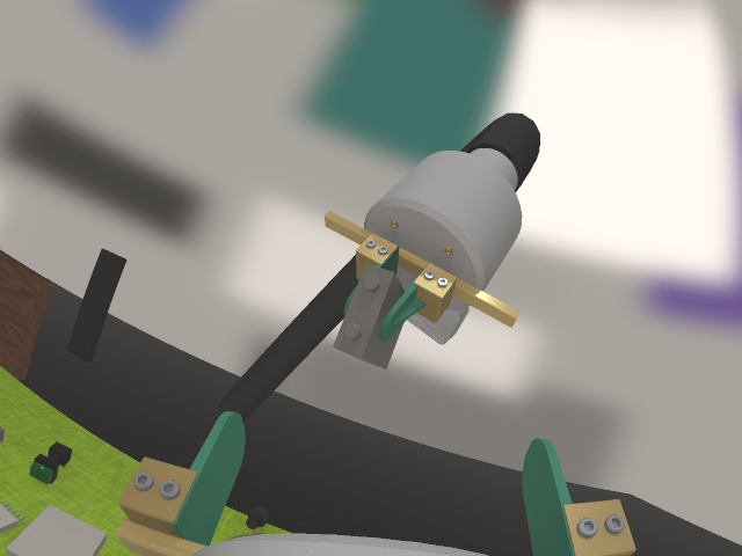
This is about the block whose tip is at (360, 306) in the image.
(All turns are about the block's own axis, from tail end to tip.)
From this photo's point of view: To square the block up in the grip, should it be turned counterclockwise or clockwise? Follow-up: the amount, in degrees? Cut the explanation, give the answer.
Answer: 12° clockwise

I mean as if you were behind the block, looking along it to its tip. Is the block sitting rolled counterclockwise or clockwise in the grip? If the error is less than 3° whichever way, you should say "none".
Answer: Clockwise
